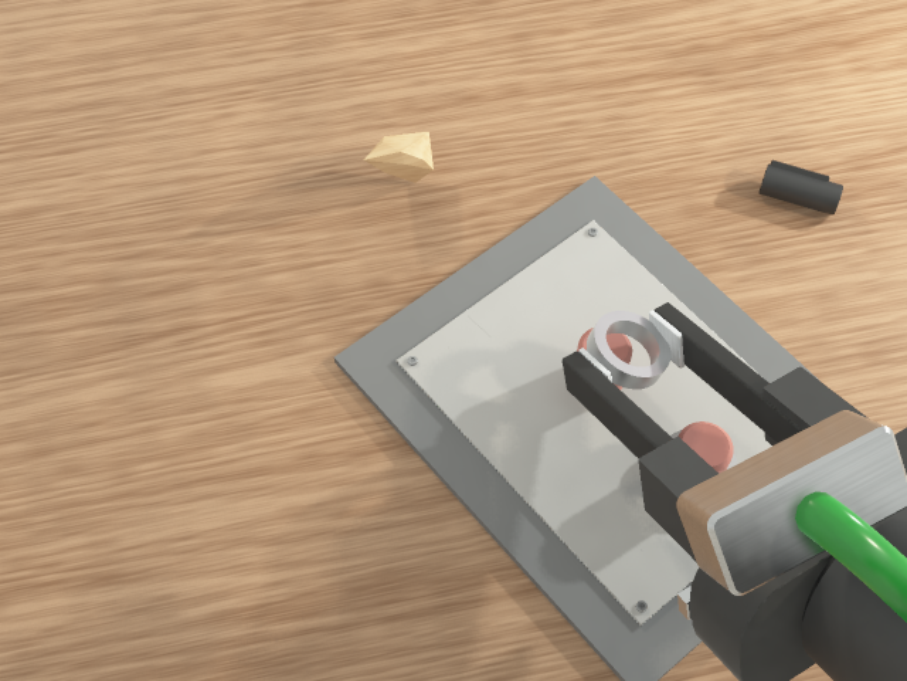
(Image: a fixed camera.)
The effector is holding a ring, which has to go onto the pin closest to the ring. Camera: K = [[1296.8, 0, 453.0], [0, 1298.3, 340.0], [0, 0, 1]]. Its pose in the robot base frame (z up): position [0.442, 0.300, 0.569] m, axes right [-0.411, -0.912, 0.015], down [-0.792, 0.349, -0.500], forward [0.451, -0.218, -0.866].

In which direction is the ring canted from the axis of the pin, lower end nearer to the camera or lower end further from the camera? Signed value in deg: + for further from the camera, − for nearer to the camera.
-13
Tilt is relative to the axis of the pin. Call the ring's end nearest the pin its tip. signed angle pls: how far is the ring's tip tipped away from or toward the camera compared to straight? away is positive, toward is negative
-13°
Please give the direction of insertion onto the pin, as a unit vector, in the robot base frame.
[0.00, 0.00, -1.00]
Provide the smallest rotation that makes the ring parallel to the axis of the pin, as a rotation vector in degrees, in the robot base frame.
[-19, -1, 0]
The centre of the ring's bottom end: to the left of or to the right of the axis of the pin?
right
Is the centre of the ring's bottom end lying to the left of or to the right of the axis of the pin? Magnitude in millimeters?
right, 8.5 mm
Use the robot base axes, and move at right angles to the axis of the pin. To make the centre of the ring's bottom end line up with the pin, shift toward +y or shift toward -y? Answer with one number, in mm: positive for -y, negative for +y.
-1.4
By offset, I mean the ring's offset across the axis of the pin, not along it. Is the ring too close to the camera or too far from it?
Too close
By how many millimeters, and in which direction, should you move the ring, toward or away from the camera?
8.1 mm away from the camera
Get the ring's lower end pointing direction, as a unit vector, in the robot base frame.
[-0.02, 0.33, -0.94]
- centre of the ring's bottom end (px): (624,356)
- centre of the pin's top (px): (605,347)
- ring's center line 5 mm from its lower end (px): (629,349)
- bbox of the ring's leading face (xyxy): [586, 323, 661, 389]
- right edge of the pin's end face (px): (627,352)
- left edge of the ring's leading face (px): (586,339)
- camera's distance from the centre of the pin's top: 56.3 cm
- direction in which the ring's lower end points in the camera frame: [-0.31, 0.60, 0.74]
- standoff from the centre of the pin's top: 10.0 mm
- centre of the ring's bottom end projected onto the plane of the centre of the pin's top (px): (621,367)
